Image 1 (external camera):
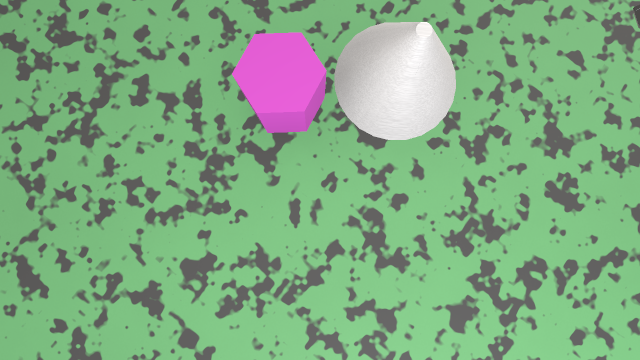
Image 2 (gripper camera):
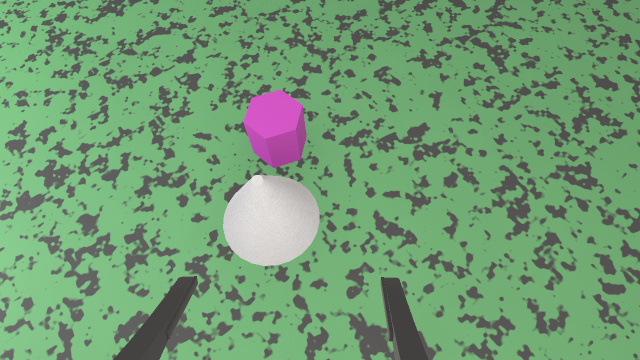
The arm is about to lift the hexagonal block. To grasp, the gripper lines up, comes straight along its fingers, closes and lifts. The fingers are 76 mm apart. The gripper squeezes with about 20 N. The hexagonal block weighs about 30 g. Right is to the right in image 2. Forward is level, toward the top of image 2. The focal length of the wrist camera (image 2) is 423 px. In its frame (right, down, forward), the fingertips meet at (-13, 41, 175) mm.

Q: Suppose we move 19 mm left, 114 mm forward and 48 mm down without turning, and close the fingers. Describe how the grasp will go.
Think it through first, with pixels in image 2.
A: Open fingertips: (215, 124) and (332, 123)
Their height above the table: 23 mm
Way in: clear.
The fingers overlap it by 22 mm from their tips.
Width at the pads: 34 mm
Once gripped, the pads press on it about 5° from head-on.
Weight: about 30 g
Center of mass: (276, 129)
The pads can hold that.
Answer: It's held firmly, and lifts cleanly.

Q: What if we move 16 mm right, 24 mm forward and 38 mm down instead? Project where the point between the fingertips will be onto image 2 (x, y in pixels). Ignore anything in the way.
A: (328, 253)

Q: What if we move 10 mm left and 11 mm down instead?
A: (268, 286)

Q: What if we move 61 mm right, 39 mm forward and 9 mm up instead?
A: (430, 183)

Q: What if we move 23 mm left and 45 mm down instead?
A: (252, 303)

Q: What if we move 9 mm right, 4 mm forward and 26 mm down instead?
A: (314, 285)

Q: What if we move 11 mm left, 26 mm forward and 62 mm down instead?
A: (283, 263)

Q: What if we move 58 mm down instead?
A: (300, 308)

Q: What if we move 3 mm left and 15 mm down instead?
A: (285, 289)
